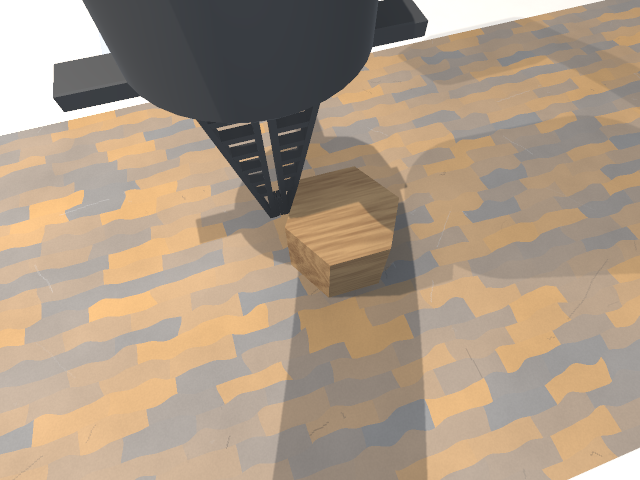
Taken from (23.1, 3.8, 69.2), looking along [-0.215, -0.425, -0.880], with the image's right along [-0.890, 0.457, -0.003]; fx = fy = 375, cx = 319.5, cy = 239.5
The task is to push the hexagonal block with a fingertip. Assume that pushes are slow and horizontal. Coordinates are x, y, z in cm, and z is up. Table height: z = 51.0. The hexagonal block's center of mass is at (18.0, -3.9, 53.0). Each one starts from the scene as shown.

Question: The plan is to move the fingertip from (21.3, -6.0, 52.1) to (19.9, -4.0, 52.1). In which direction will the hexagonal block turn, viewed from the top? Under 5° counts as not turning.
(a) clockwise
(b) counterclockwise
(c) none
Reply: b

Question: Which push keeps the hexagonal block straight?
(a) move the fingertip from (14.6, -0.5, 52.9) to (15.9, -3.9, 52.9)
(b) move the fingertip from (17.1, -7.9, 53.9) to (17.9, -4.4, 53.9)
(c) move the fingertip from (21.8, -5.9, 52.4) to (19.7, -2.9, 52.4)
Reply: (b)

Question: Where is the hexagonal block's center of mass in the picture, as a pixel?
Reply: (341, 233)
